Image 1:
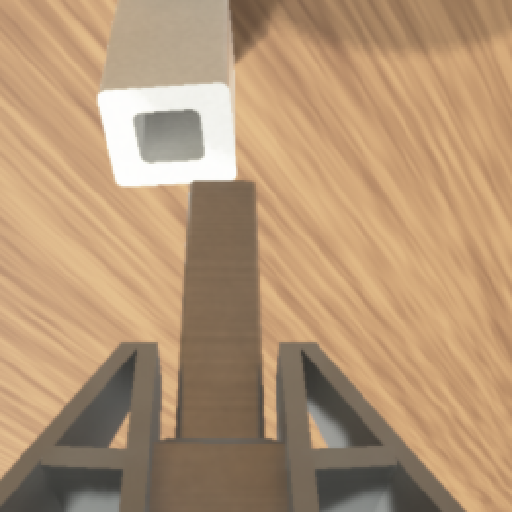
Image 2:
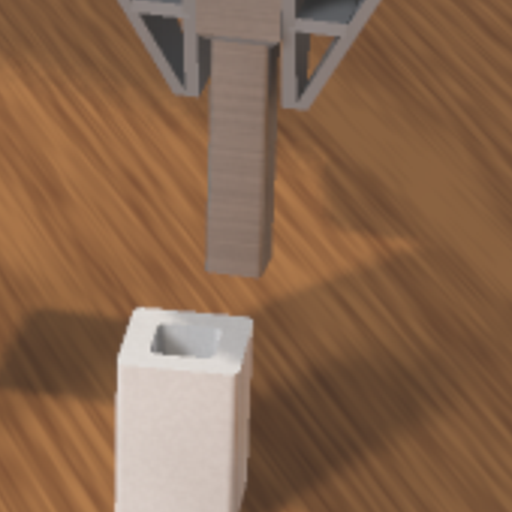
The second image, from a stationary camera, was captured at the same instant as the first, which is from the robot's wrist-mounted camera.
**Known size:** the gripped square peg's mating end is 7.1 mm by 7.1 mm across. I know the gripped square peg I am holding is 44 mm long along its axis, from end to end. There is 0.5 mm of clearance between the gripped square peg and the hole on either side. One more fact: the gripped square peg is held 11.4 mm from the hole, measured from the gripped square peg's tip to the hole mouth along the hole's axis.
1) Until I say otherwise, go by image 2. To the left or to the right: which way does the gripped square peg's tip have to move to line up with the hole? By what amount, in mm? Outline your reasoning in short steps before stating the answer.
Tip at (238, 263), hole at (185, 340)
Gap along the axis ≈ 11.4 mm
Pushed straight in, it lands at (236, 345)
Its miss has a component of 50.3 px to the right
Scale that way ≈ 8.13 px/mm
Offset = 50.3 / 8.13 = 6.2 mm
Final answer: Left, 6.2 mm

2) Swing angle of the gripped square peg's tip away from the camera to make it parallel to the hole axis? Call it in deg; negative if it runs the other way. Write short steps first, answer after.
If it were straight, the gripped square peg would be seen about 63° from end-on
It's seen about 65° from end-on
Its tail end leans 65 - 63 = 2° further from the camera, so its tip points nearer to the camera
Final answer: 2

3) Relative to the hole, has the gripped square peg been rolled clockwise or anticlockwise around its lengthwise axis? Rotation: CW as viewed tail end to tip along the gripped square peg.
Clockwise

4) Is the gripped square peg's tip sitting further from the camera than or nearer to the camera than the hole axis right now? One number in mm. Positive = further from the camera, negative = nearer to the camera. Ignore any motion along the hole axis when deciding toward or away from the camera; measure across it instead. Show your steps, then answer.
Image 2: tip at (238, 263), hole at (185, 340)
Image 1: tip at (222, 204), hole at (169, 137)
Let g be the gap along the axis, d the offset away from image 2's camera, and s the offset to the right in image 2
s ≈ 6.2 mm
In image 2 it looks 9.6 mm out along the axis: 0.88 g + 0.48 d = 9.6
In image 1 it looks 6.7 mm out along the axis: 0.66 g - 0.72 d - 0.22 s = 6.7
Solving: g = 11.3 mm, d = -0.8 mm
Final answer: -0.8
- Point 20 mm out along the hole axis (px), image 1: (160, 269)
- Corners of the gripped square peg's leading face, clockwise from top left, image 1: (188, 179), (256, 180), (254, 227), (190, 227)
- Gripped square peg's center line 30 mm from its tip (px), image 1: (219, 459)
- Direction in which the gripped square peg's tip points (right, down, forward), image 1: [0.01, -0.65, 0.76]
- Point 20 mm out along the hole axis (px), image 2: (189, 195)
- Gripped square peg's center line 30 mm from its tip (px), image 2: (246, 31)
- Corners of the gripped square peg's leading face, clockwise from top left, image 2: (216, 247), (273, 254), (261, 278), (204, 271)
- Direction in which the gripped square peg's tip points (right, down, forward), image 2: [-0.06, 0.88, 0.46]
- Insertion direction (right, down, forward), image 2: [-0.06, 0.87, 0.49]
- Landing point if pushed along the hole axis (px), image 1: (222, 134)
